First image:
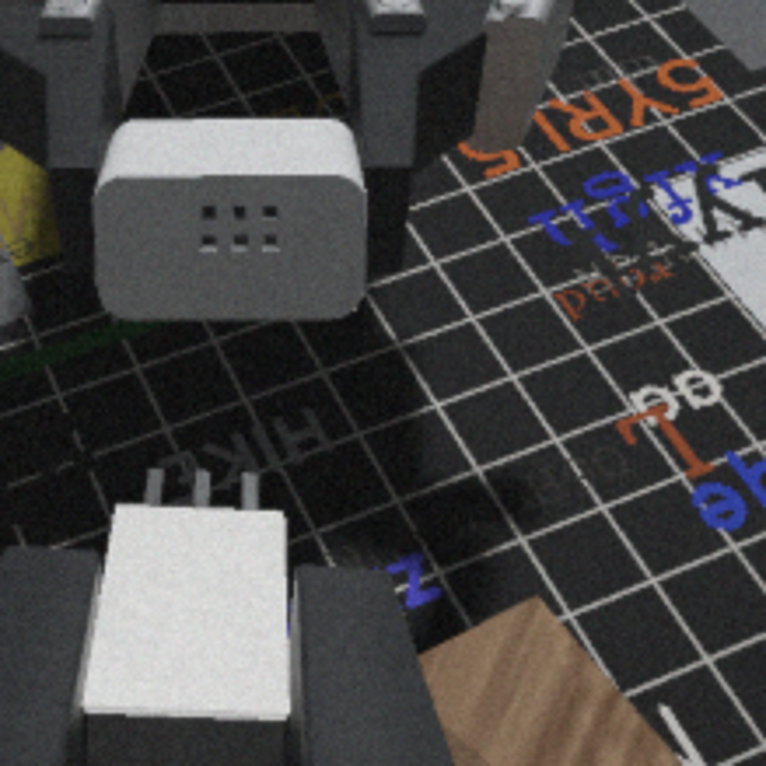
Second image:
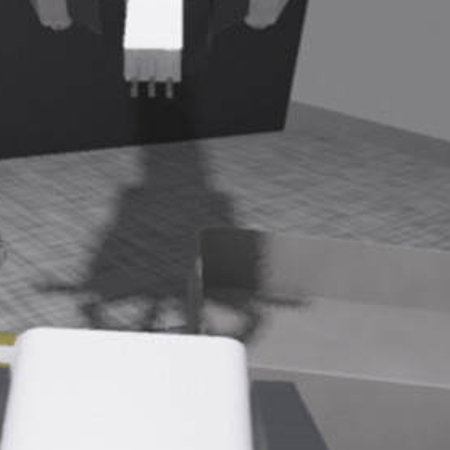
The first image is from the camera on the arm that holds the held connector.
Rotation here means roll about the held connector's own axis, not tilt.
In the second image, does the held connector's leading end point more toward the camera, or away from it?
Toward
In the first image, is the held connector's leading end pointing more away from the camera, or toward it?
Away
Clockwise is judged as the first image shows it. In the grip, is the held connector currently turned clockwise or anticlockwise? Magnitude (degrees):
1.7 degrees anticlockwise
